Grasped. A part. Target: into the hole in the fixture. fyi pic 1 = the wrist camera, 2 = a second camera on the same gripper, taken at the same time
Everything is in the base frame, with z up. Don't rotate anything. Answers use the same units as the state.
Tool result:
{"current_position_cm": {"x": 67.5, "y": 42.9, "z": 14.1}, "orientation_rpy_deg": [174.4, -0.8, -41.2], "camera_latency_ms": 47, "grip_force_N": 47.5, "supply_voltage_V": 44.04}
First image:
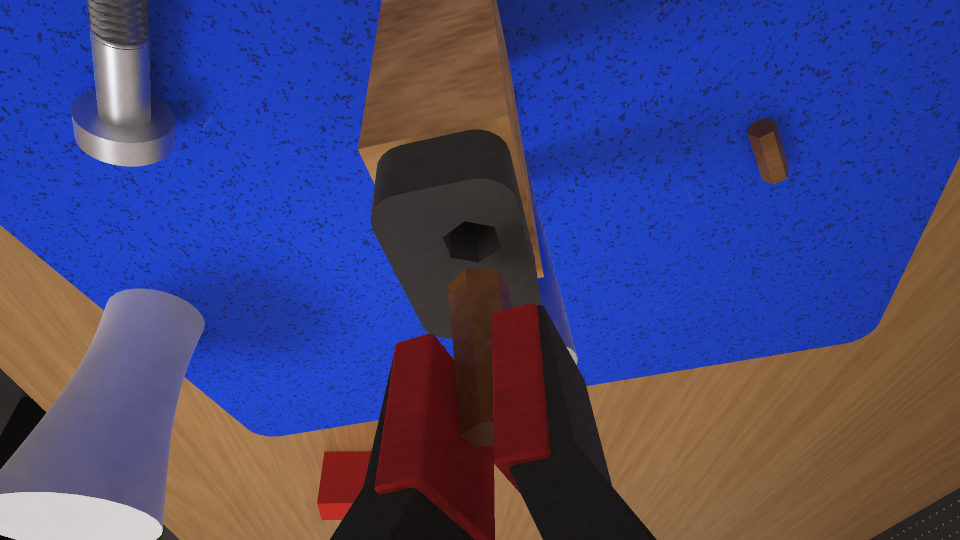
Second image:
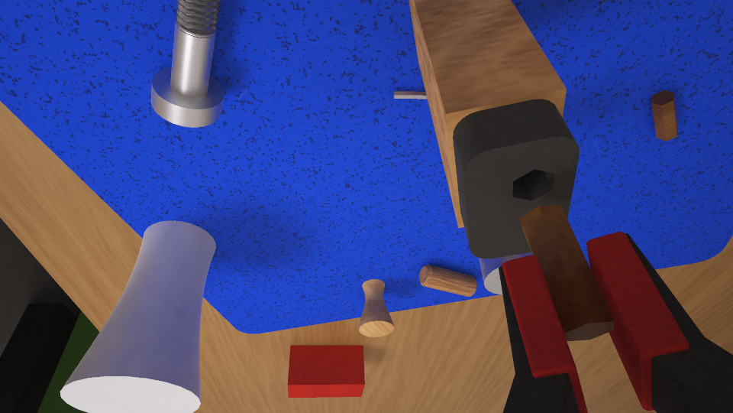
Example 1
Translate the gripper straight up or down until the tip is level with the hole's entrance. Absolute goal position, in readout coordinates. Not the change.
{"x": 67.5, "y": 42.9, "z": 13.4}
